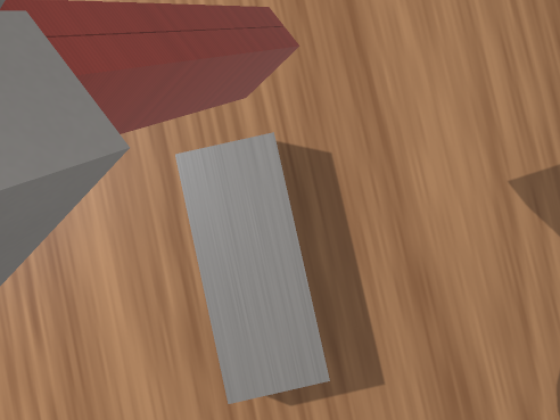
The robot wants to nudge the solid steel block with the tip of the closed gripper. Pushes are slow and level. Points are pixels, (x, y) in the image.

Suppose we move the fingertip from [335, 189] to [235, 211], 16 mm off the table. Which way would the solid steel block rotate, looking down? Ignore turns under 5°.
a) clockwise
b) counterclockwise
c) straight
b

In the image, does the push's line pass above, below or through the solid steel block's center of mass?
Above it

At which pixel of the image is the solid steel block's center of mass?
[252, 263]
